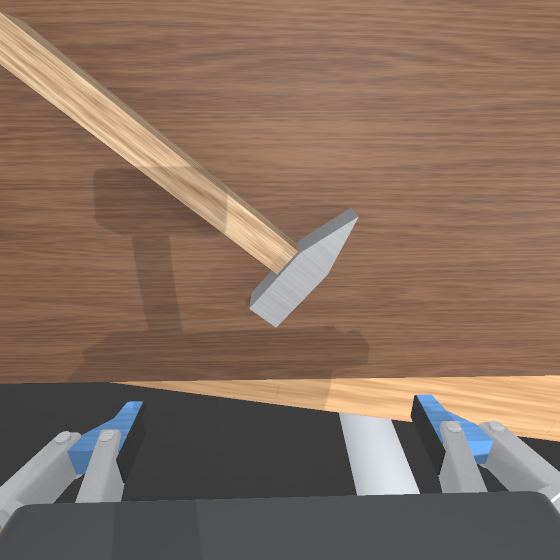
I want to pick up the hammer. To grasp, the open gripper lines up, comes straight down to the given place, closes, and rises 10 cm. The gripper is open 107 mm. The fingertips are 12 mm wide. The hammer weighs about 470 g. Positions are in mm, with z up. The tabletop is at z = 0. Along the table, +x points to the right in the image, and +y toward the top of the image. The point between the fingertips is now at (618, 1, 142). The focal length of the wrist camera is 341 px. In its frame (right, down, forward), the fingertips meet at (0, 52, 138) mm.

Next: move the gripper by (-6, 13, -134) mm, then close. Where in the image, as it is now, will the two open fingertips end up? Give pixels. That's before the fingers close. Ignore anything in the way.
(197, 261) and (340, 258)

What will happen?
It's held firmly, and lifts cleanly.
